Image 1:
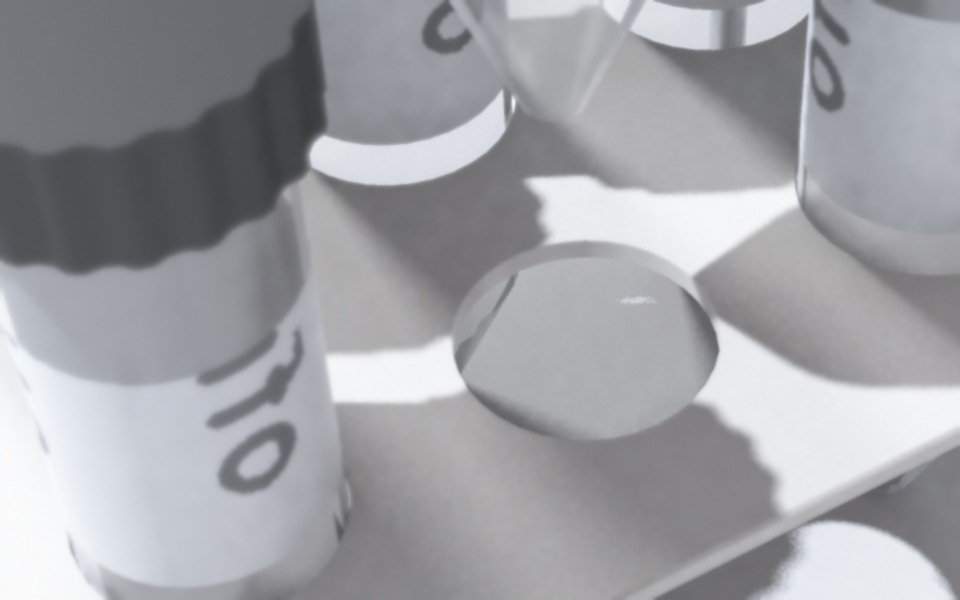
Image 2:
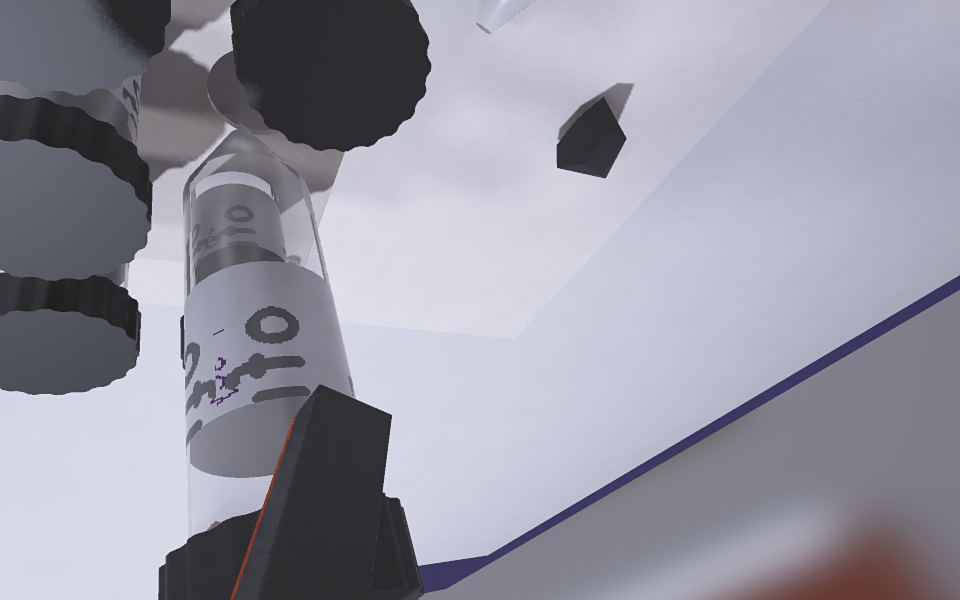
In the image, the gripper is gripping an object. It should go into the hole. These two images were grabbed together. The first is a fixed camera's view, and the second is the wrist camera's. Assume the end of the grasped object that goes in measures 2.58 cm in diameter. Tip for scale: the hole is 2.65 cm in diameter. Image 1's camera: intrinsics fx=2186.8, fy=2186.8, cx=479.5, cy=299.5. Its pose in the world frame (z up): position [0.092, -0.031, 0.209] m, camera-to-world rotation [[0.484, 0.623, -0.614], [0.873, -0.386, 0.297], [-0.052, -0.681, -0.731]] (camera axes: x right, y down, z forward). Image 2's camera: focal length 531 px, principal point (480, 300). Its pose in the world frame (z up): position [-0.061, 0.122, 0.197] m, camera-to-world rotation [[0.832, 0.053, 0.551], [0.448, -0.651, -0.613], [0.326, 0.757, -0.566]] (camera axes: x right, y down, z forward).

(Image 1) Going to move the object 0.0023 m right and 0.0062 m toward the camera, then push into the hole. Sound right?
Yes. It's already straight, so go ahead.
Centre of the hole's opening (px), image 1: (585, 336)
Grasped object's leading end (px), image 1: (553, 97)
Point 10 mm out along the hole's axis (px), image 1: (583, 265)
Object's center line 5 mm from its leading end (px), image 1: (552, 56)
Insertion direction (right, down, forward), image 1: [0.05, 0.68, 0.73]
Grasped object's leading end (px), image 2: (242, 140)
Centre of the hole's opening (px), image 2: (259, 93)
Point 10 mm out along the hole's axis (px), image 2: (263, 113)
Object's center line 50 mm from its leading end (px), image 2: (261, 293)
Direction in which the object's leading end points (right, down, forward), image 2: [-0.33, -0.76, 0.57]
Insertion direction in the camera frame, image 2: [-0.33, -0.76, 0.57]
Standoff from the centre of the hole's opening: 0.0261 m
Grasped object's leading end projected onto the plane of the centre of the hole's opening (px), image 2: (235, 84)
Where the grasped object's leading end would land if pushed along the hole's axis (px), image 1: (560, 291)
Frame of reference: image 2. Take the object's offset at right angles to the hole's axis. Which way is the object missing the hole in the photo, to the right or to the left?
It's missing it to the left.
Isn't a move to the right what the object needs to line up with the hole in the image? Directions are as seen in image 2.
Yes
